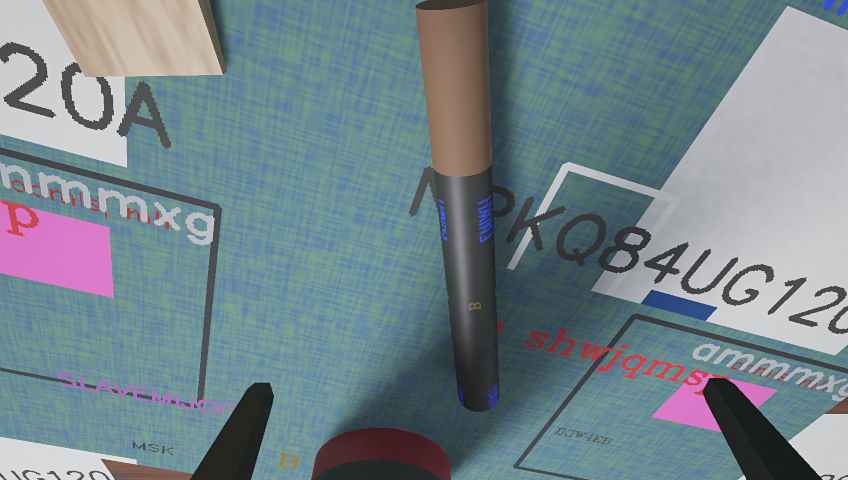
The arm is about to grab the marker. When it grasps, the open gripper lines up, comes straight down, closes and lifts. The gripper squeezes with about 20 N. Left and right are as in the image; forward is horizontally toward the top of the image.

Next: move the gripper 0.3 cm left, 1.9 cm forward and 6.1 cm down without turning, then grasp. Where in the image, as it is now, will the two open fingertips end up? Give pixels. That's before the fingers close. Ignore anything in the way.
(307, 162) and (614, 156)

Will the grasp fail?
No
